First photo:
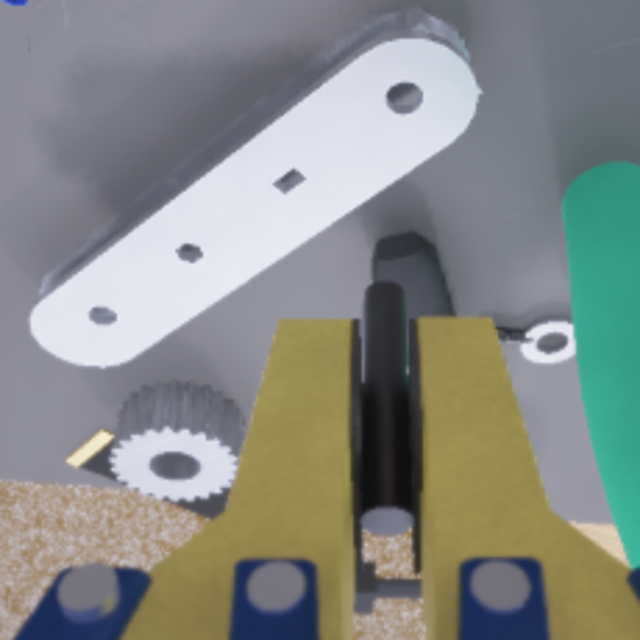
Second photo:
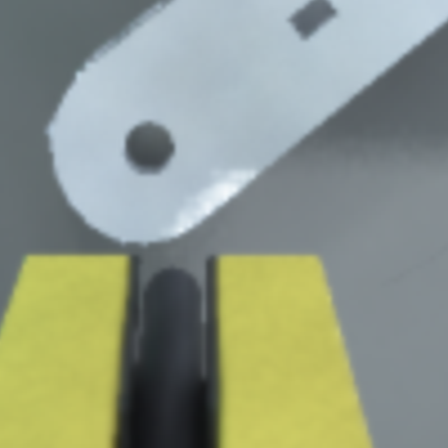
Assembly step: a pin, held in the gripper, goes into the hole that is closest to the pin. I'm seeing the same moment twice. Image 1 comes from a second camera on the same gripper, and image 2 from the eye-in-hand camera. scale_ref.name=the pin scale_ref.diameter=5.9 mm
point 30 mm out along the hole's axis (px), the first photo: [417, 199]
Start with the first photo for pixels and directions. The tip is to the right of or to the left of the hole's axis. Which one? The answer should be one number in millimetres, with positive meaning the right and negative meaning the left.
-6.5
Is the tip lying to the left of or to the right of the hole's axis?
left
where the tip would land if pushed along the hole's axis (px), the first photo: [369, 99]
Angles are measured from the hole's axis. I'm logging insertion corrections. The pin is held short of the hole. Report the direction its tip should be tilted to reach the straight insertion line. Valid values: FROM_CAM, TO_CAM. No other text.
TO_CAM
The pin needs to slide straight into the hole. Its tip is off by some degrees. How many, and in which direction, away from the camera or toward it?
2 degrees, away from the camera.
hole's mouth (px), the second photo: [148, 148]
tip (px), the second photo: [172, 298]
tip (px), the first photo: [384, 295]
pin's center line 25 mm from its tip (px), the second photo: [167, 430]
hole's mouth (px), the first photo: [404, 98]
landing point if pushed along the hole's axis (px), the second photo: [194, 150]
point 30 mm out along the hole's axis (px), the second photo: [128, 221]
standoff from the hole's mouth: 51.7 mm
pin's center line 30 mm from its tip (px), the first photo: [386, 473]
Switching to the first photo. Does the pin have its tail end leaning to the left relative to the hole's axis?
yes
